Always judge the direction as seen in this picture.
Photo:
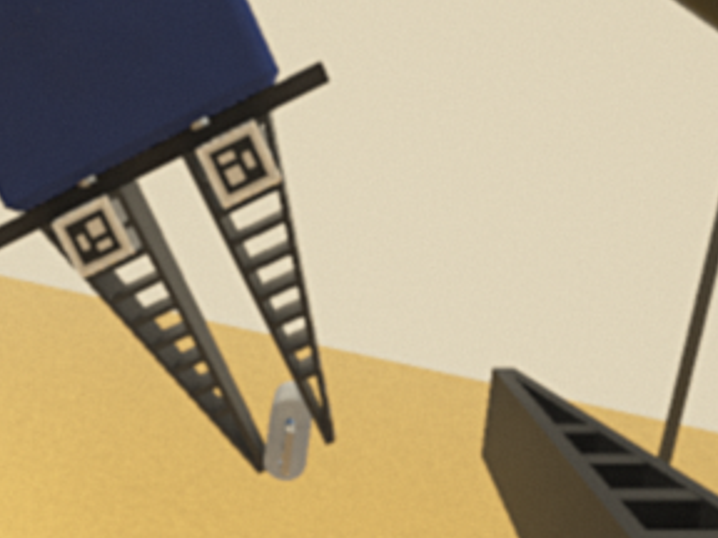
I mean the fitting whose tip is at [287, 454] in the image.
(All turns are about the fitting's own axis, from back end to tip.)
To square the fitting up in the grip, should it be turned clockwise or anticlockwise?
Anticlockwise

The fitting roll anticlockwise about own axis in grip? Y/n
No
